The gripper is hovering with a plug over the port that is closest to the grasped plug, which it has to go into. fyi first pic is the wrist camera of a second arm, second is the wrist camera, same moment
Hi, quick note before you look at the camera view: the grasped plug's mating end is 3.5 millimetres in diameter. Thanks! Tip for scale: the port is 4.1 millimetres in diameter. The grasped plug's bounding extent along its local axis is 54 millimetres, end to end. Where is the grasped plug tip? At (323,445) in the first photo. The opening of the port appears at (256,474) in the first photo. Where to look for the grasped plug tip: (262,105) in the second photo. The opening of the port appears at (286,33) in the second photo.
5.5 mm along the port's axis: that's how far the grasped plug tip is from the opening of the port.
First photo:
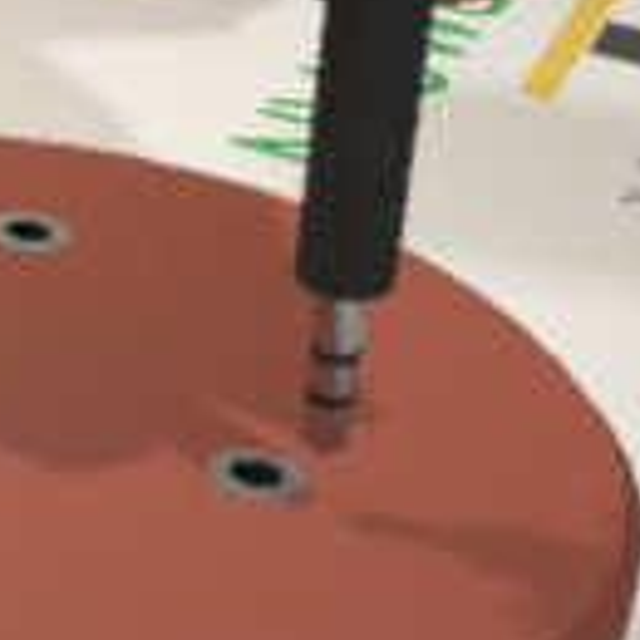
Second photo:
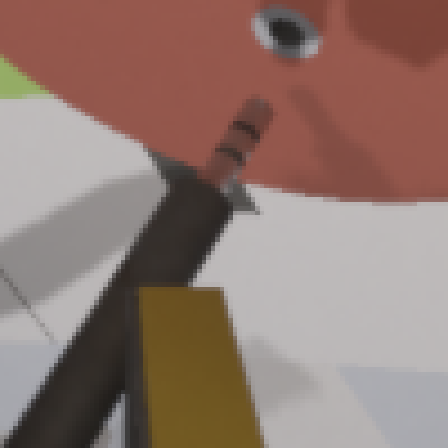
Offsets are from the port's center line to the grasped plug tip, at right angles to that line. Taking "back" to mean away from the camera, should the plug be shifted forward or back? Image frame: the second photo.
forward
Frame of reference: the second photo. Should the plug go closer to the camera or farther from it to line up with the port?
Closer
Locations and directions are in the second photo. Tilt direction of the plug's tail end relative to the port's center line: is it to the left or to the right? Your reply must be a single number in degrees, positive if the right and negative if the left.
-5
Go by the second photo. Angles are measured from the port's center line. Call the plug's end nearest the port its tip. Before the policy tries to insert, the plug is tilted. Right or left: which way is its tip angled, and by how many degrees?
Right, 5 degrees
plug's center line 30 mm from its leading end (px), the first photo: (371,62)
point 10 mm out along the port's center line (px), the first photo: (278,355)
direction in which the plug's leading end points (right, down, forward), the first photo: [-0.06, 0.82, 0.57]
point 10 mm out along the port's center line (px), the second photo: (252,101)
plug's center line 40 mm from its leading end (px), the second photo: (76,400)
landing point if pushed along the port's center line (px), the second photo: (280,68)
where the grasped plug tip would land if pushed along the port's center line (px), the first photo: (310,511)
